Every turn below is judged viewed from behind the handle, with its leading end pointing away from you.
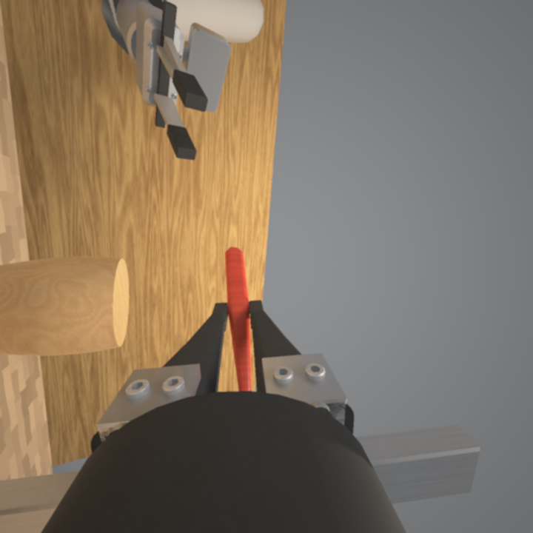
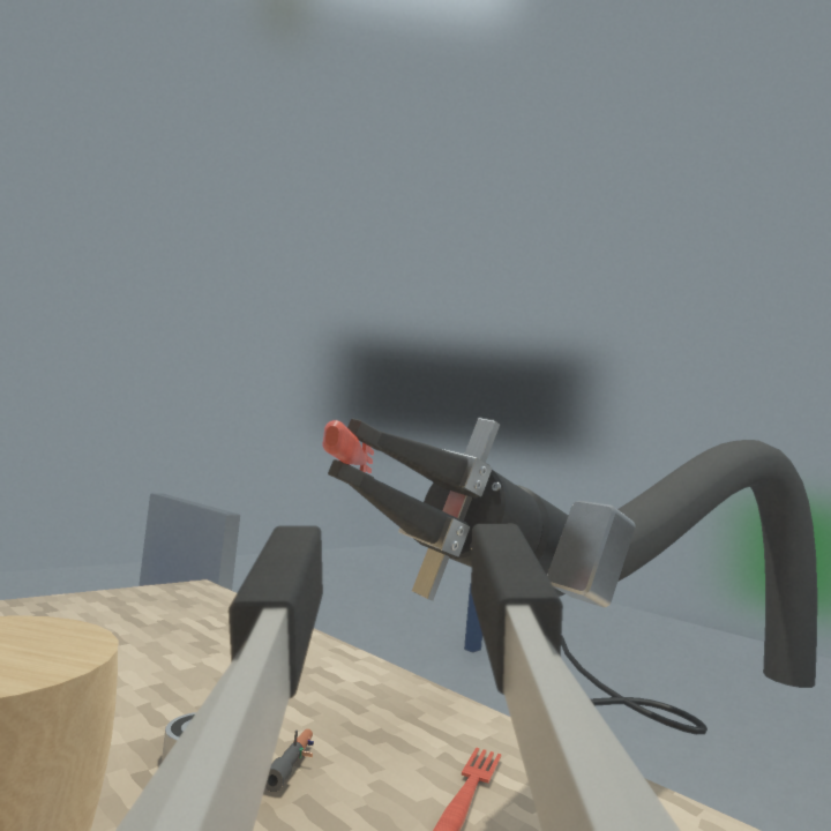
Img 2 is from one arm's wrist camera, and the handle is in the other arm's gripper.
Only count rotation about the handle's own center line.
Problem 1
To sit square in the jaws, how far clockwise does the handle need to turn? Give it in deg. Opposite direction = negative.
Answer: -16.2
